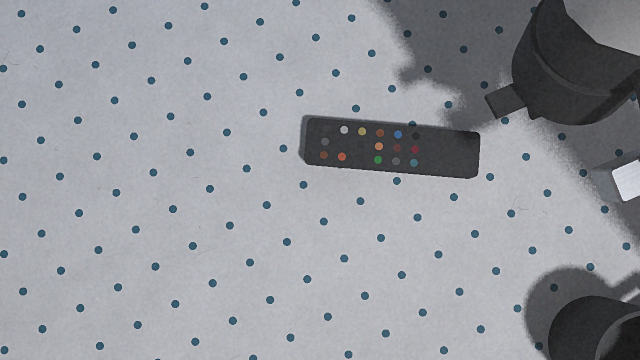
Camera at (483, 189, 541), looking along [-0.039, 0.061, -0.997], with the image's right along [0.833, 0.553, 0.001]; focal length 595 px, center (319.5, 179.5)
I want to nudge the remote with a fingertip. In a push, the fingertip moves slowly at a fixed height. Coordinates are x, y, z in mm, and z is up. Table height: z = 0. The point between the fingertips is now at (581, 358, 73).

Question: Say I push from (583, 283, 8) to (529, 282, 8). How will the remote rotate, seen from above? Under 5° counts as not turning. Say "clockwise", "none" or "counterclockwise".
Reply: counterclockwise
